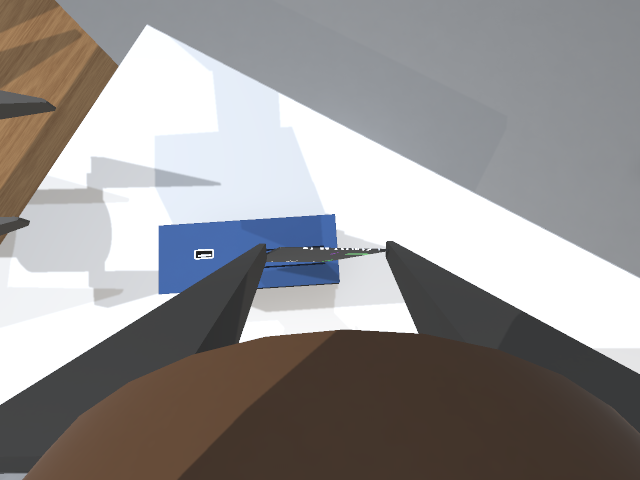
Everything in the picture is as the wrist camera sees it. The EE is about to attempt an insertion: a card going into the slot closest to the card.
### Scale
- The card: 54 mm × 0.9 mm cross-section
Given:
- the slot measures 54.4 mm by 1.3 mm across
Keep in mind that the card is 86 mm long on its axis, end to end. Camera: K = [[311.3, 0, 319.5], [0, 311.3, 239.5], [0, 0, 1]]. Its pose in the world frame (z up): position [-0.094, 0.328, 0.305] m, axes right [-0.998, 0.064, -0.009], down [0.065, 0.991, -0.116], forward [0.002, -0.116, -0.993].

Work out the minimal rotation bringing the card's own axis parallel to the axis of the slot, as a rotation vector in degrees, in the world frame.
[0, 22, 0]
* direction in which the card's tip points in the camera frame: [-0.36, 0.13, 0.92]

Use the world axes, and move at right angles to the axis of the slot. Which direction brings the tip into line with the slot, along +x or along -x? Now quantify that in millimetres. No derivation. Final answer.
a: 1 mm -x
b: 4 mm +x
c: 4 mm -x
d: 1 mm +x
d
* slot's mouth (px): [288, 265]

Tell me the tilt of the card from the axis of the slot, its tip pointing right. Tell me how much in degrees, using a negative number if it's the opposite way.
-21.6

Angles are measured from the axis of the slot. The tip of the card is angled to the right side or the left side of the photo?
It is angled to the left side.

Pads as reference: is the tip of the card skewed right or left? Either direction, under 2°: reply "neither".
left
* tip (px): [288, 261]
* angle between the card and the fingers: 34.0°

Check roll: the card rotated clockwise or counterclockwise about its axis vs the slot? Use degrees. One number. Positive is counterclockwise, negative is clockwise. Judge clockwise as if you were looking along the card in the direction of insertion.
-2.6

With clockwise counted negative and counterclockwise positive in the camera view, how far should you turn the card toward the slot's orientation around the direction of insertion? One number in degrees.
+2.6°
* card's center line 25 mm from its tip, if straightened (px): [283, 259]
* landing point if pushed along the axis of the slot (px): [289, 262]

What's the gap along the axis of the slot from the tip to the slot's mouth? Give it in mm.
Hard to tell from nearly end-on: roughly 0 to 20 mm. A side view would help.
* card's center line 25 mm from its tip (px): [298, 258]

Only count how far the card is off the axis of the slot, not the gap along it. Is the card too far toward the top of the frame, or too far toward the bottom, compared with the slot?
Too far toward the top

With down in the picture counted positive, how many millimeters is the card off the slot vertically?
-3 mm

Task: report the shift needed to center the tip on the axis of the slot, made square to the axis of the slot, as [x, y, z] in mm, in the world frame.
[1.3, 2.4, 0.0]
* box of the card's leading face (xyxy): [251, 260, 322, 262]

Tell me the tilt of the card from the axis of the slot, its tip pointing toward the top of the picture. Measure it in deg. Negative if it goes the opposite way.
-1.3
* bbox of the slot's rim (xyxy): [252, 262, 323, 268]
